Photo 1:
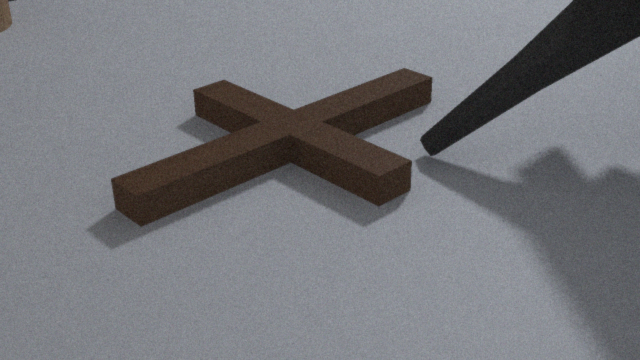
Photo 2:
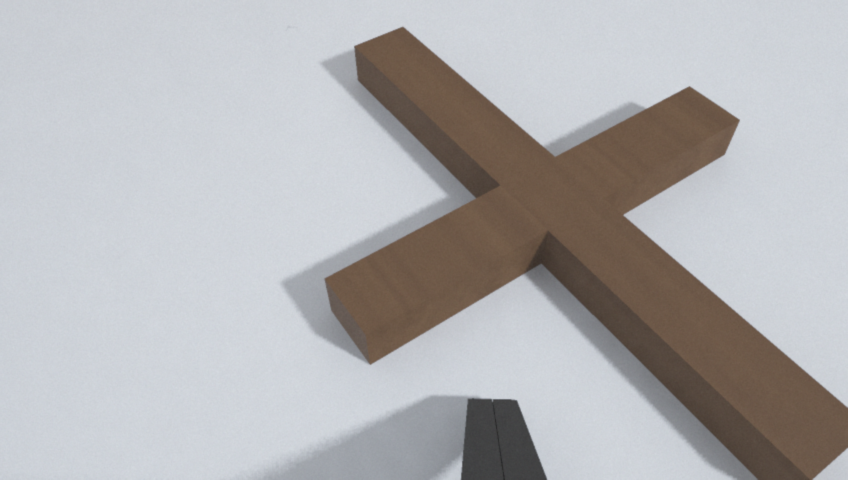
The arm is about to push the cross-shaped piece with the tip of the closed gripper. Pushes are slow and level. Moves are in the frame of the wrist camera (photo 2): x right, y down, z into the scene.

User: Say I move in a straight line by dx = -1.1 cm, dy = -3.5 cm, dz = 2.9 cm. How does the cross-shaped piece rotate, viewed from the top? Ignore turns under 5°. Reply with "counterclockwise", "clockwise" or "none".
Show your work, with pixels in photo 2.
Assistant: The push goes from (491, 408) to (437, 243).
In photo 2, it goes mostly up.
The center of mass is at (548, 209). Projected to the push's height, it's at (547, 214).
The push's line passes left of the center of mass.
Pushing up, left of the center of mass, turns it clockwise.
Answer: clockwise

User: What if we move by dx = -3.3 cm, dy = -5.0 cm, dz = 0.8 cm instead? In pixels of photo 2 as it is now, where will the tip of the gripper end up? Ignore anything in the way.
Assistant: (338, 173)

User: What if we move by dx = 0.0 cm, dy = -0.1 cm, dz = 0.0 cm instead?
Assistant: (491, 402)

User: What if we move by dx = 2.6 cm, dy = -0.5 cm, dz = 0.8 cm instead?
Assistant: (602, 375)

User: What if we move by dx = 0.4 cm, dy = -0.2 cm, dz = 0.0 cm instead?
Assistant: (509, 397)
